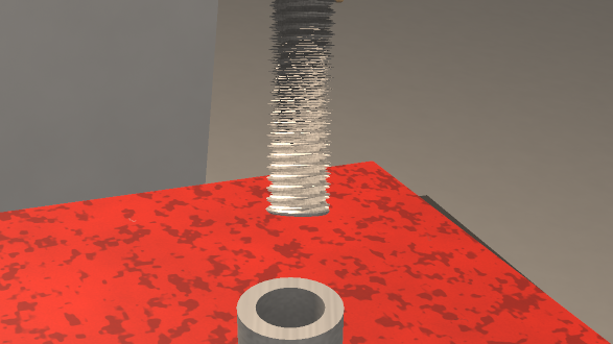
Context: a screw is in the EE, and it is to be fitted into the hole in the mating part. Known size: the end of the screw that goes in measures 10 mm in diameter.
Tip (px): (297, 212)
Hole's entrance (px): (290, 307)
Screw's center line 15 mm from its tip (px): (300, 113)
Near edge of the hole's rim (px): (290, 327)
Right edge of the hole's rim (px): (325, 307)
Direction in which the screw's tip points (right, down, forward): [-0.02, 0.99, 0.15]
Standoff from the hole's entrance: 16.6 mm
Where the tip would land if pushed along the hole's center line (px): (297, 301)
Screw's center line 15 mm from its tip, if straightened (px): (298, 122)
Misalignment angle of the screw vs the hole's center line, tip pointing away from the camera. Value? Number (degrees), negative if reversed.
-22
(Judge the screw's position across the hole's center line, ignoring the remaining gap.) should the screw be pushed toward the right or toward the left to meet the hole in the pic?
toward the left
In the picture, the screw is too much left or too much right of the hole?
Too much right
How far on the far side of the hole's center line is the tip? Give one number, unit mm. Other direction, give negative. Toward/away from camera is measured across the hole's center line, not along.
1.5
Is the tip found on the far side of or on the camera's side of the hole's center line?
Far side
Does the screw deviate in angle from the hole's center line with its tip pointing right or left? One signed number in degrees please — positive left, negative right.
1
